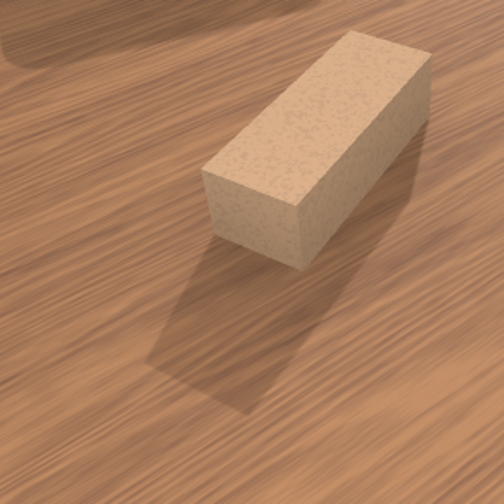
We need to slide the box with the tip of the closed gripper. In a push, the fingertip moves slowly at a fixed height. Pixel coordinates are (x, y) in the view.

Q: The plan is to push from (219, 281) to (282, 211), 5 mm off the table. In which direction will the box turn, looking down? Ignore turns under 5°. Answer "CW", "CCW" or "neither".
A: neither
